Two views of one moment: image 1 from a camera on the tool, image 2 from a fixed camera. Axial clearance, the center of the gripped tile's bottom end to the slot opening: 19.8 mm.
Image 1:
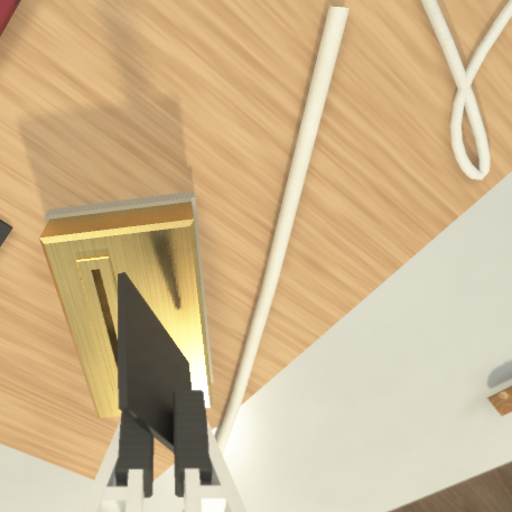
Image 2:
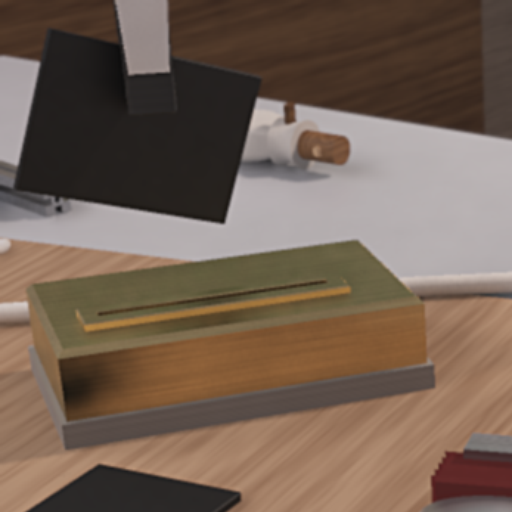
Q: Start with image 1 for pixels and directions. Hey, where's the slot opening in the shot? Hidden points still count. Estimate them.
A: (111, 334)

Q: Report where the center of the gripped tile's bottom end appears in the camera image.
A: (158, 324)

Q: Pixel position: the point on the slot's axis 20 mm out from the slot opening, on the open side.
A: (106, 369)

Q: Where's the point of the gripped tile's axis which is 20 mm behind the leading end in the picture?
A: (162, 379)

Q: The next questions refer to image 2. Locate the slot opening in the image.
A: (214, 296)

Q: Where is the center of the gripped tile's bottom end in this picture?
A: (123, 207)

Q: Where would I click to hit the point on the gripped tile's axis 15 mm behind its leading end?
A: (136, 150)

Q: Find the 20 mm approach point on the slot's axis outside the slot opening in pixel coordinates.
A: (207, 221)

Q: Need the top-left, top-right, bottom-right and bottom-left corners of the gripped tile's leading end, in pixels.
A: (14, 188), (220, 222), (224, 224), (17, 191)

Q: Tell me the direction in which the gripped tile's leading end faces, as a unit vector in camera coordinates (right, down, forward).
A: [-0.29, 0.91, 0.30]

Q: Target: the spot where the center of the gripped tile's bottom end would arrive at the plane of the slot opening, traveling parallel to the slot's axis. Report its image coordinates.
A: (132, 280)

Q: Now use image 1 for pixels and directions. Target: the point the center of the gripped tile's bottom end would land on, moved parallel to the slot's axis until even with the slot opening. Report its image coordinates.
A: (159, 292)

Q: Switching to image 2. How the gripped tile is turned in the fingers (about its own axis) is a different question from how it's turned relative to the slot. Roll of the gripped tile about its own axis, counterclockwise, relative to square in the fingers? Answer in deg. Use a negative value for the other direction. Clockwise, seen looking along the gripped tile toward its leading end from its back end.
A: 21

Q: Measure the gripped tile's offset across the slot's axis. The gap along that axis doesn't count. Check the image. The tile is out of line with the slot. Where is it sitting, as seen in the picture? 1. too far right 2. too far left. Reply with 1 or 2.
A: 2

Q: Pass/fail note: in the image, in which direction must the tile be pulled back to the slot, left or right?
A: Right

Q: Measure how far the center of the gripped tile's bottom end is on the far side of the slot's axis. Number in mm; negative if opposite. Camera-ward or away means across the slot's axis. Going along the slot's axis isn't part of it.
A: 18.1

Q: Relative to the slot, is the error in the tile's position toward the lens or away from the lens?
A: Away from the lens

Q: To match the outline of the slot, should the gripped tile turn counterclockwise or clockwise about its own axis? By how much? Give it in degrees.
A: clockwise, 14°

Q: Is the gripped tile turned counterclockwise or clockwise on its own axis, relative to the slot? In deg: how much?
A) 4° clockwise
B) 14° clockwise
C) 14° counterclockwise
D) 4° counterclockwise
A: C

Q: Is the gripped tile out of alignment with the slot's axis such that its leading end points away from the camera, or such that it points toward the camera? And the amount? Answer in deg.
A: toward, 5°

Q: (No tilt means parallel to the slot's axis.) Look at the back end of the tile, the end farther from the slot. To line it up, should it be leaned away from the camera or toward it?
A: Toward it

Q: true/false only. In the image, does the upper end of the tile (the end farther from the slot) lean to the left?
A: false

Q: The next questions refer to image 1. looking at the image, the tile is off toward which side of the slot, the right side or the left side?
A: the right side

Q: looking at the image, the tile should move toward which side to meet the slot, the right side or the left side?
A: the left side
